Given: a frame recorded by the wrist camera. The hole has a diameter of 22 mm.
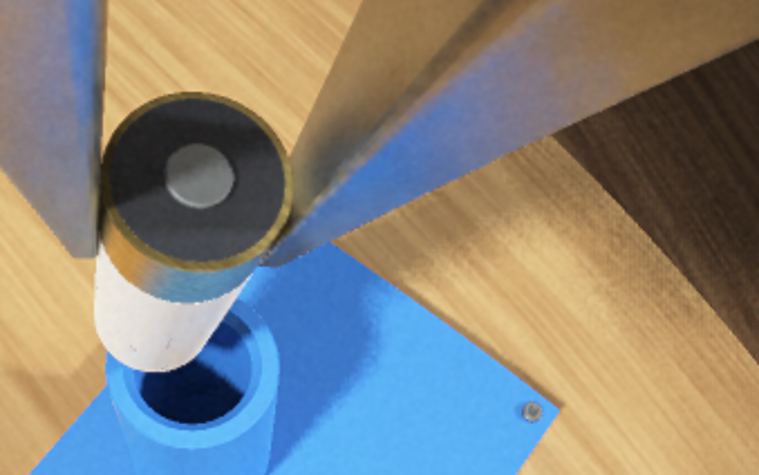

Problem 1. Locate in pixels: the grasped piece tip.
(153, 313)

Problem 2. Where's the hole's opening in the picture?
(192, 364)

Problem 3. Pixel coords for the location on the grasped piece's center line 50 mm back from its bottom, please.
(180, 231)

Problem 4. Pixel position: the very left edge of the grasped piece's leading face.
(94, 321)

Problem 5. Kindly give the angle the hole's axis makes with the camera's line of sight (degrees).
22 deg

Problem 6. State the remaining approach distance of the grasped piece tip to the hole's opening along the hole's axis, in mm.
10.5 mm

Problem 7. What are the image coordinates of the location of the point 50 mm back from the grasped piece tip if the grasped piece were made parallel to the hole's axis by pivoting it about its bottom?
(122, 156)

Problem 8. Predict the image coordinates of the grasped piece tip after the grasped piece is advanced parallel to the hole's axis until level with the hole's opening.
(158, 337)

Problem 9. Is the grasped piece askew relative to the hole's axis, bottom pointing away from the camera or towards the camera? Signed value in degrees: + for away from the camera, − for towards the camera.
14

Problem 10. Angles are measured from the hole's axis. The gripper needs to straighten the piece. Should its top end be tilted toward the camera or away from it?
away

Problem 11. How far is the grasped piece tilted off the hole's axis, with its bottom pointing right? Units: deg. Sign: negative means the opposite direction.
-7

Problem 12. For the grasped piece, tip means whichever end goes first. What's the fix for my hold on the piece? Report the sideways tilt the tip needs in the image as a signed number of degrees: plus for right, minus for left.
7°

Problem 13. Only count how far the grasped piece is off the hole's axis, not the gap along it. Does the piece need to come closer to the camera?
Yes.

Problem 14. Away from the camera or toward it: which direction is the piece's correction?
Toward the camera.

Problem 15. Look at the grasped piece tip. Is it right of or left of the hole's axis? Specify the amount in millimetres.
Left, 5.4 mm

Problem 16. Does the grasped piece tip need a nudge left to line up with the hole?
No
